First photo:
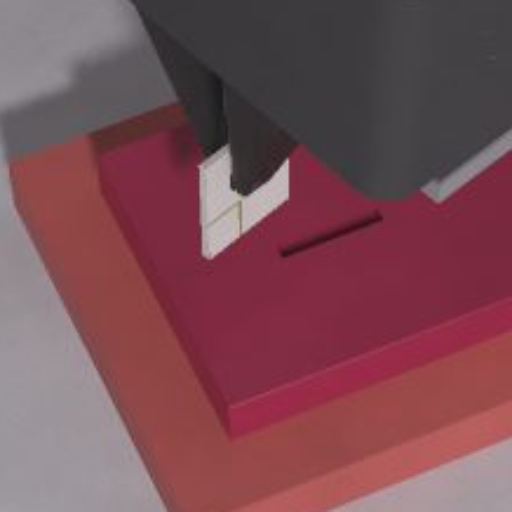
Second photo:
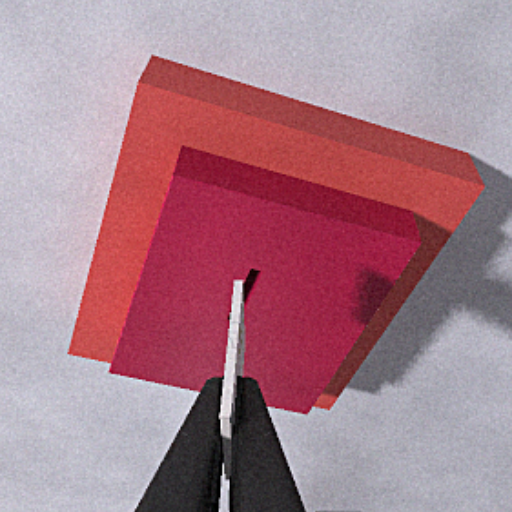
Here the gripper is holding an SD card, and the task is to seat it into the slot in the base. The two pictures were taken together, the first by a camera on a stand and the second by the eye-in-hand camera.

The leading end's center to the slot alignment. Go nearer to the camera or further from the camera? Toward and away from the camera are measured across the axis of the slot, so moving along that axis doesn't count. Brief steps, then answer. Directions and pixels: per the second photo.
The second photo: leading end at (240, 312), slot at (244, 296)
The first photo: leading end at (245, 226), slot at (329, 232)
Let g be the gap along the axis, d the offset away from the second photo's camera, and s the offset to the right in the second photo
s ≈ -0.8 mm
In the second photo it looks 3.9 mm out along the axis: 0.78 g + 0.63 d = 3.9
In the first photo it looks -18.4 mm across the axis (right is positive): 0.76 d - 0.65 s = -18.4
Solving: g = 25.1 mm, d = -24.9 mm
Answer: further
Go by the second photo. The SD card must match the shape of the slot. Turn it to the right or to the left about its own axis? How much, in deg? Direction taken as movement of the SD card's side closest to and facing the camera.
right, 19 deg
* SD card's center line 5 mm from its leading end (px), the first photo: (245, 212)
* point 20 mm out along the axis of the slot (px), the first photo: (331, 179)
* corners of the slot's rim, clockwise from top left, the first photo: (275, 245), (376, 207), (383, 219), (282, 258)
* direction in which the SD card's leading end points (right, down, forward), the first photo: [0.01, 0.44, 0.90]
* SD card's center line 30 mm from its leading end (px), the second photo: (228, 439)
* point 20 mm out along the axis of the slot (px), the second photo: (239, 355)
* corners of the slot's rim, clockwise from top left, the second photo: (251, 268), (263, 271), (238, 322), (226, 320)
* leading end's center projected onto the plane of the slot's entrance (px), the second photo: (246, 239)
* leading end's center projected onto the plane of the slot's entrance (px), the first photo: (246, 291)
